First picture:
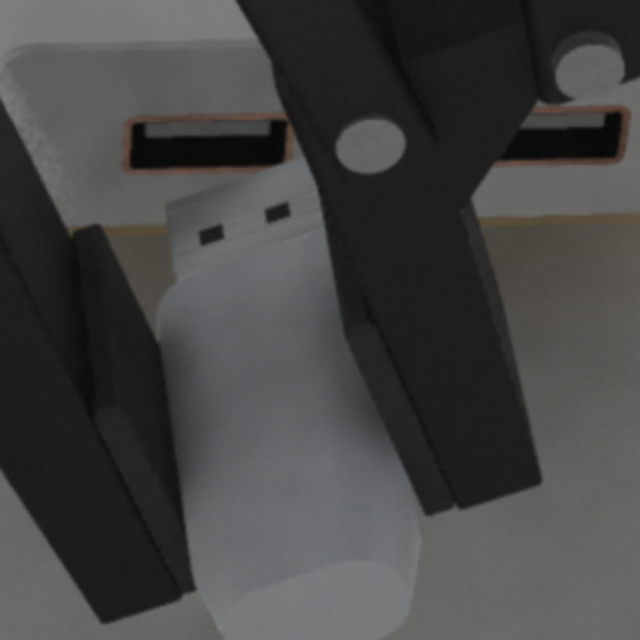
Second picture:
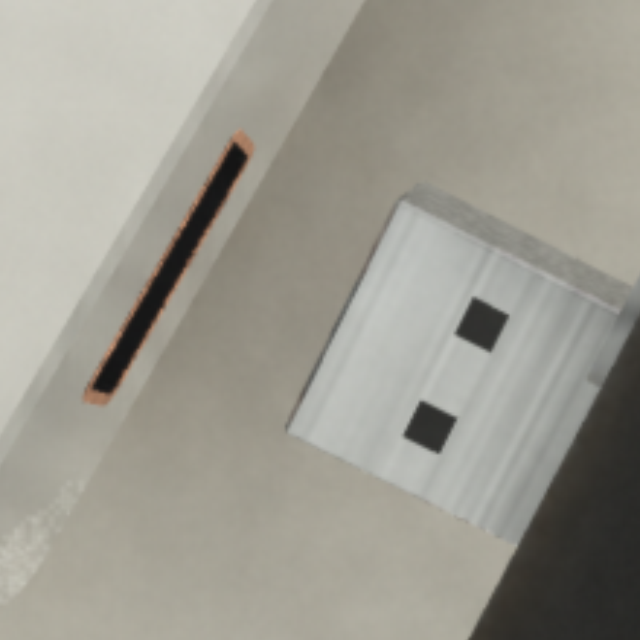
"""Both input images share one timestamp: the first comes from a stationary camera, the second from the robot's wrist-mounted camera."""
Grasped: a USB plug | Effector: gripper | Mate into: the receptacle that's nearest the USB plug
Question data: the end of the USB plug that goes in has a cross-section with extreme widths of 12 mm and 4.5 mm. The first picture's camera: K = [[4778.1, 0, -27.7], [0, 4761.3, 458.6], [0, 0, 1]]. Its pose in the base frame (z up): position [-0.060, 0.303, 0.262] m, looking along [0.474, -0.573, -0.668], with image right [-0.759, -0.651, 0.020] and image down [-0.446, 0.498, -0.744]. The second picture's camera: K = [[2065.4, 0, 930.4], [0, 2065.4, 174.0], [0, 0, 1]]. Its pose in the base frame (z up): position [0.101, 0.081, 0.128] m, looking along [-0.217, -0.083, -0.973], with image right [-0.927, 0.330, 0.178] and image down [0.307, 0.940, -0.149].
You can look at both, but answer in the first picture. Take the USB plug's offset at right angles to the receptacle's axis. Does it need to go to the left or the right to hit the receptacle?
left
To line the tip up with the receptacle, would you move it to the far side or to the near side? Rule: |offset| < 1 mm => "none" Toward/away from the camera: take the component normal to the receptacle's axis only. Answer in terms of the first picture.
none
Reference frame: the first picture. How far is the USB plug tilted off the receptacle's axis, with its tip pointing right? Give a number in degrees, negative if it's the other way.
0
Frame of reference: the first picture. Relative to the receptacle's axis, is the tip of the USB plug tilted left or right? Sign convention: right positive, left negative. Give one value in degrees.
0
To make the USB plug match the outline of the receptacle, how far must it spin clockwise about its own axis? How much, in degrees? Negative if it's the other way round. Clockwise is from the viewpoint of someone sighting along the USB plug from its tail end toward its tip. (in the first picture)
22
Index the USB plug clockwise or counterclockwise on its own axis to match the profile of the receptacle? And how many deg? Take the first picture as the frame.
22 degrees clockwise
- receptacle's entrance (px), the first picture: [208, 144]
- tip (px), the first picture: [246, 197]
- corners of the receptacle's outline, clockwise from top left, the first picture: [131, 121], [288, 118], [284, 165], [128, 169]
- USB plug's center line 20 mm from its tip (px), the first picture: [274, 368]
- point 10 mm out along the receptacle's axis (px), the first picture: [221, 224]
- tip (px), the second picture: [351, 303]
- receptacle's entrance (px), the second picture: [171, 268]
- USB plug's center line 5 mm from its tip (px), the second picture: [453, 354]
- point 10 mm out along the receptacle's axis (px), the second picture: [376, 370]
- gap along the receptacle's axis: 7.7 mm
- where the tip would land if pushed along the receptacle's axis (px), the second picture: [192, 224]
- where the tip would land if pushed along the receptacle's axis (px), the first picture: [235, 135]
